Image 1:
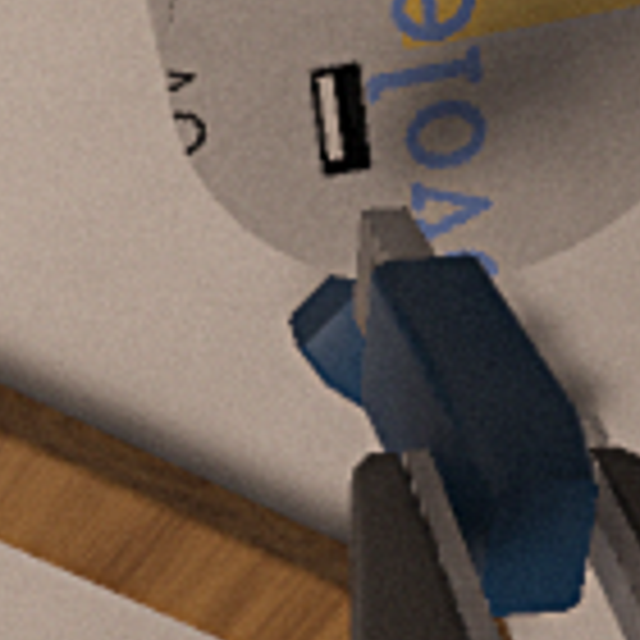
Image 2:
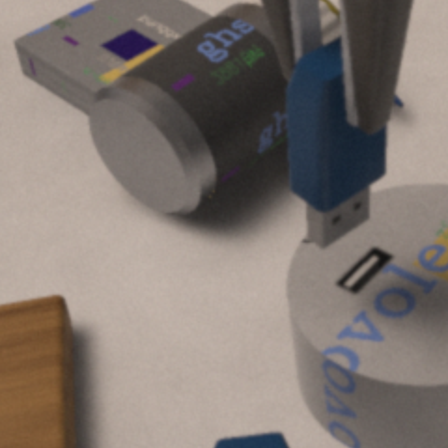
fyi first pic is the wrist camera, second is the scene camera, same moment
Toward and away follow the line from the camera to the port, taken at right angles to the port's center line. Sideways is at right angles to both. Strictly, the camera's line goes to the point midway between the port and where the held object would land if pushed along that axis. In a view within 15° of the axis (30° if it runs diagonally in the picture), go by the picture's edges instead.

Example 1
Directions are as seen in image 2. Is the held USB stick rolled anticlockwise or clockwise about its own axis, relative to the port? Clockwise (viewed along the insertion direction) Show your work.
Across its tip, its midline runs from [314, 244] to [362, 213]
Matched to the port, that would run from [318, 246] to [358, 210]
So it's rolled about 10° clockwise
Final answer: Clockwise
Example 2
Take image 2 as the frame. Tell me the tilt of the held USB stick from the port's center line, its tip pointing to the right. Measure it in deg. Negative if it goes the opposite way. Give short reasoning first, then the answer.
Tip at [338, 228]
30 mm back along its center line: [338, 105]
If it were straight, that would be at [328, 100]
The difference has a component of 10.0 px to the right
At about 5.89 px/mm, that's 10.0 / 5.89 = 1.7 mm
Its tail end leans asin(1.7 / 30) = 3° that way, so its tip points to the left
Final answer: -3
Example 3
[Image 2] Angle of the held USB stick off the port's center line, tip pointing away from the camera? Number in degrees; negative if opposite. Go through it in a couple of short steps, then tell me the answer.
If it were straight, the held USB stick would be seen about 47° from end-on
It's seen about 44° from end-on
Its tail end leans 47 - 44 = 3° nearer to the camera, so its tip points further from the camera
Final answer: 3
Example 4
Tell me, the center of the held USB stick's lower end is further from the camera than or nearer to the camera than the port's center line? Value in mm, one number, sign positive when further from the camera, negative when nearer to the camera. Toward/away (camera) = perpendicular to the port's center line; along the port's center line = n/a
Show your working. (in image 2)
Image 2: tip at [338, 228], port at [365, 270]
Image 1: tip at [379, 261], port at [341, 120]
Let g be the gap along the axis, d the offset away from image 2's camera, and s the offset to the right in image 2
s ≈ -4.5 mm
In image 2 it looks 8.1 mm out along the axis: 0.71 g + 0.71 d + 0.01 s = 8.1
In image 1 it looks 13.8 mm out along the axis: 0.5 g - 0.77 d - 0.4 s = 13.8
Solving: g = 16.4 mm, d = -4.9 mm
Final answer: -4.9
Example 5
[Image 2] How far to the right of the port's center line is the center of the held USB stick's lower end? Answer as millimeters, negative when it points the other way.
-4.5
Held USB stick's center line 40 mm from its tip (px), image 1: [535, 543]
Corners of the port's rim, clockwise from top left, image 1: [308, 70], [359, 61], [372, 168], [323, 177]
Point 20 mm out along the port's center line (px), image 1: [383, 222]
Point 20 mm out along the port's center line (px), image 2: [360, 195]
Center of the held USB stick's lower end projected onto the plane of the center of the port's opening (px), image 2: [343, 289]
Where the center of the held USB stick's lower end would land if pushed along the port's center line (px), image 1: [345, 176]
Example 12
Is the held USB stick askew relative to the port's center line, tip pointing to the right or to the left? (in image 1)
Left
